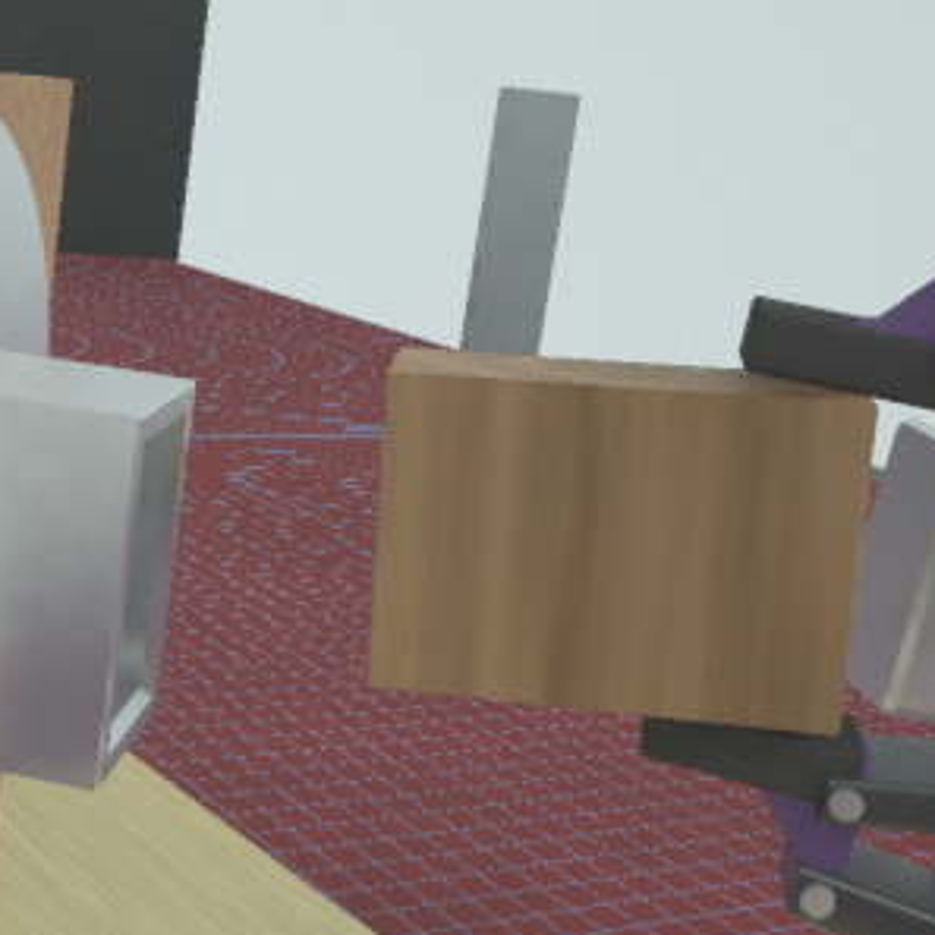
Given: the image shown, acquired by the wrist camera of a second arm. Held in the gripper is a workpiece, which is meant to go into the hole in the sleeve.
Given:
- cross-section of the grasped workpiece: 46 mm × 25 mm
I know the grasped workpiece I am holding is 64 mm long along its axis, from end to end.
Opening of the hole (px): x=148, y=578
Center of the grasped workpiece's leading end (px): x=383, y=511
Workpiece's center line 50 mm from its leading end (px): x=738, y=541
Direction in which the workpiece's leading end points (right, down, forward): [-0.97, -0.08, 0.22]
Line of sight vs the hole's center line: 79°
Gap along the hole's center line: 36.7 mm
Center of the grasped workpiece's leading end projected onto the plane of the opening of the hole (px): x=144, y=471
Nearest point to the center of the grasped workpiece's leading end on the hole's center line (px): x=374, y=619
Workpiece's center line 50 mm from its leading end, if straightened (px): x=735, y=571

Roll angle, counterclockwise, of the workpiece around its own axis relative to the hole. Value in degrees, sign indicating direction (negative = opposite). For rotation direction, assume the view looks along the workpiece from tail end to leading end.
0

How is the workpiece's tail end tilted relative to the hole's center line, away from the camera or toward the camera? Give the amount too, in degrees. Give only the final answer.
Away, 1°

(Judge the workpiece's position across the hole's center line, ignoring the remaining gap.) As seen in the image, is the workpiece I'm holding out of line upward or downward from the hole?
upward

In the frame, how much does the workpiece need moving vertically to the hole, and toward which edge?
16.4 mm, toward the bottom edge

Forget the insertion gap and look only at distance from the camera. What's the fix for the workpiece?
Move it away from the camera.

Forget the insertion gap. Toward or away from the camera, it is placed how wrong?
Too much toward the camera

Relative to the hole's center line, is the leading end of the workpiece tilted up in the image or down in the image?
Down

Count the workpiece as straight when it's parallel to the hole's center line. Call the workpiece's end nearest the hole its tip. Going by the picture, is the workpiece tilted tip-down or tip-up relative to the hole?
tip-down
